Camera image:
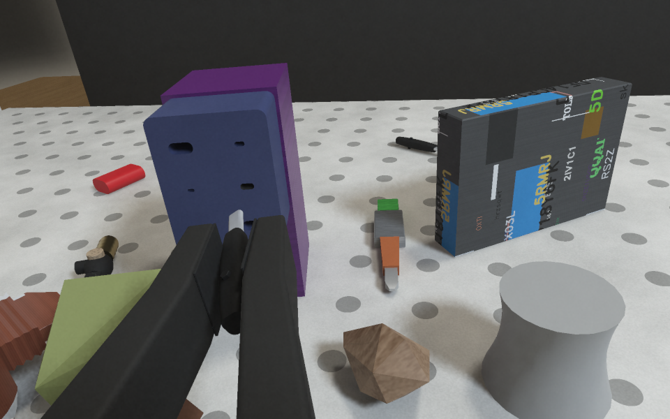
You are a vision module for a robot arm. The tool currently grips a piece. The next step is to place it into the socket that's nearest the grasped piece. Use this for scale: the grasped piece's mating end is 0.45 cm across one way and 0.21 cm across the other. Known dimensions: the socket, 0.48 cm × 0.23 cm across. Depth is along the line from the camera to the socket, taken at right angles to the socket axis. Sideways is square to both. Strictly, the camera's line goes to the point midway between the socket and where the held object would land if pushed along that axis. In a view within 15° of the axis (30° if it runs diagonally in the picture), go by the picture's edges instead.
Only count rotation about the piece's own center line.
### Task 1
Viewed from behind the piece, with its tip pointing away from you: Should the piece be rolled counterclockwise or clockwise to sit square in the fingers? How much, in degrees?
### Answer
24° clockwise

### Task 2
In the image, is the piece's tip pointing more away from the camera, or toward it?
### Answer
away

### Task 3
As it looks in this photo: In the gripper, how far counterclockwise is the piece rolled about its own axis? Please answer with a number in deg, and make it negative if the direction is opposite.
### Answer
+24

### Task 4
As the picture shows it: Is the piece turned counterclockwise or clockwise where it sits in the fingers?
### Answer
counterclockwise

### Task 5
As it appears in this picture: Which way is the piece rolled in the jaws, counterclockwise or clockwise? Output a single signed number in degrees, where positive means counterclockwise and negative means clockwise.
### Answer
+24
